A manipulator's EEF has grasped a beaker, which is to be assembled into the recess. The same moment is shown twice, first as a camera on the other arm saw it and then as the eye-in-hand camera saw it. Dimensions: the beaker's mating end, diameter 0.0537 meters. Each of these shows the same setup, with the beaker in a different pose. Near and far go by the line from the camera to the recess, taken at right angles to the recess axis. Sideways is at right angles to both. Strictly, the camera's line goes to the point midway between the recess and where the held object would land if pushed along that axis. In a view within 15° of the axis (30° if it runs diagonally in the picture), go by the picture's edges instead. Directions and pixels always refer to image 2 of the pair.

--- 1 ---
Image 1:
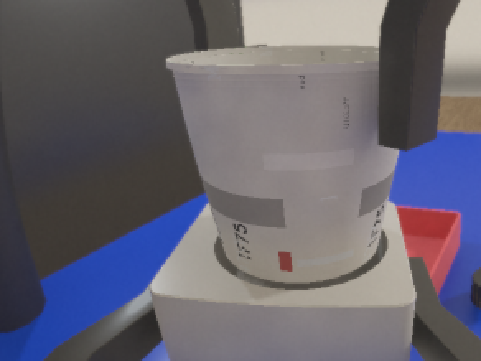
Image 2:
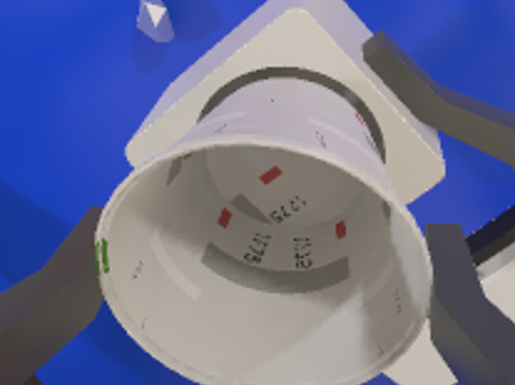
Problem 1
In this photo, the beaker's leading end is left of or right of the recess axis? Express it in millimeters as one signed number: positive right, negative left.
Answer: 0
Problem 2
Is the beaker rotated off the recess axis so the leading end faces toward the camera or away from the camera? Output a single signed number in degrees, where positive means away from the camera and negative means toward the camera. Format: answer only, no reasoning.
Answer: 0.0
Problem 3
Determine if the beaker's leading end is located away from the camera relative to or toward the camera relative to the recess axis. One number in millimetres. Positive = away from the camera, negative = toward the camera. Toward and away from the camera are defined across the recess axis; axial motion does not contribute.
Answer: 0

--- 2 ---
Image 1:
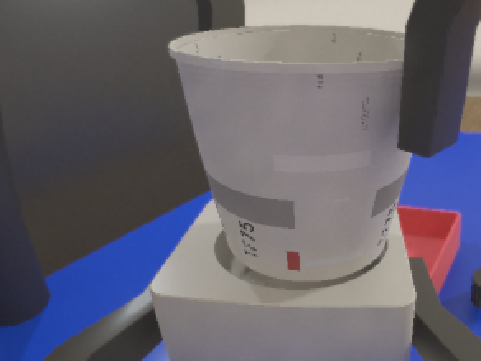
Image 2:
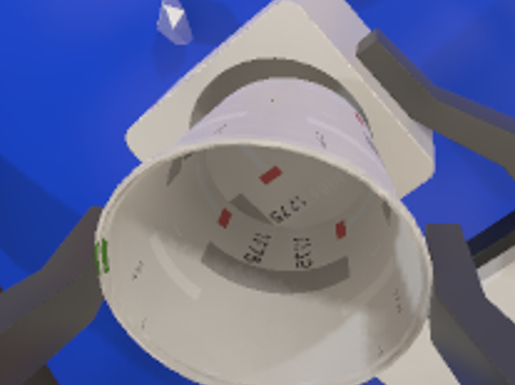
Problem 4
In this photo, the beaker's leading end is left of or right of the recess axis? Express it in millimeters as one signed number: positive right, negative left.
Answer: 4
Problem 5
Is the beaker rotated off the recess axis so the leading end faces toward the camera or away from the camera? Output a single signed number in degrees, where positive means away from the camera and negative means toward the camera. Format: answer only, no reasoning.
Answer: -0.4

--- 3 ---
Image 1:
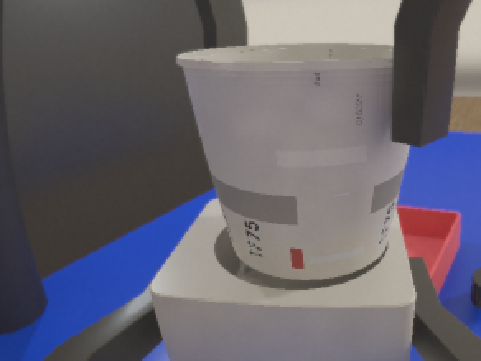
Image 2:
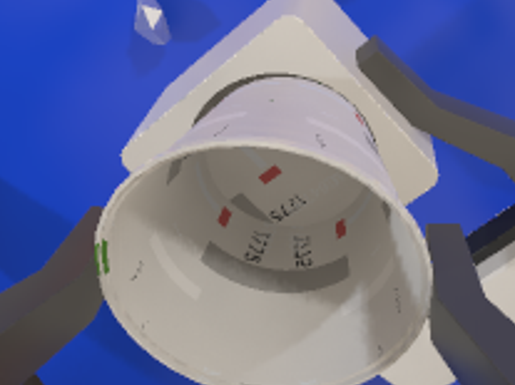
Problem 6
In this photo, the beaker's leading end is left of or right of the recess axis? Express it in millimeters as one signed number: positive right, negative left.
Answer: 1
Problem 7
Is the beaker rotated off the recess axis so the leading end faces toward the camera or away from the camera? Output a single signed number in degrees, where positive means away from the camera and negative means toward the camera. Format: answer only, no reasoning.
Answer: 0.0
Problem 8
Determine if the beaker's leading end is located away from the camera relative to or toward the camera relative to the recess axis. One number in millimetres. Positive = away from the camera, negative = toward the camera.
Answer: -3

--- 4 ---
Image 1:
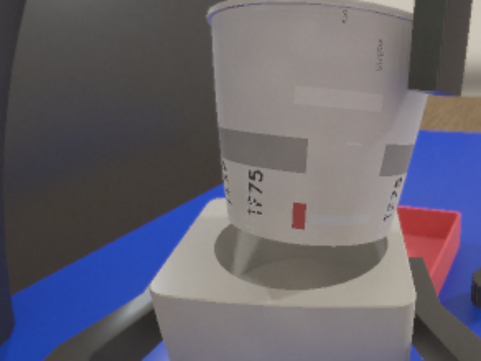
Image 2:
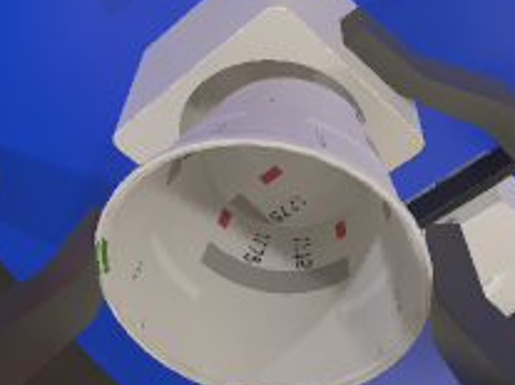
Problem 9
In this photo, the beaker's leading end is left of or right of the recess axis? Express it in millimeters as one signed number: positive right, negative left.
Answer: 5
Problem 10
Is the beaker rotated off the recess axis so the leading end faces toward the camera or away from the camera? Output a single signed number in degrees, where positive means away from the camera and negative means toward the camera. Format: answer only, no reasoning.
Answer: 12.8

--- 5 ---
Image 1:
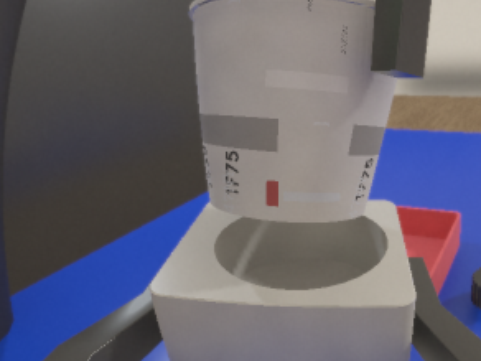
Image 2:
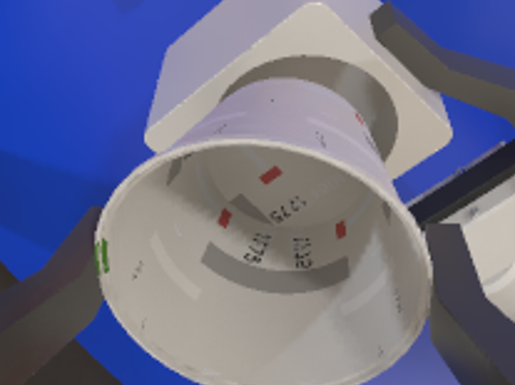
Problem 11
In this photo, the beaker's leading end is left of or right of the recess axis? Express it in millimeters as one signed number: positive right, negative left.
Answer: -6
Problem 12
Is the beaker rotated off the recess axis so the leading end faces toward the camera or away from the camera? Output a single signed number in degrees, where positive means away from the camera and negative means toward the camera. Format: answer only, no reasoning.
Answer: 13.5
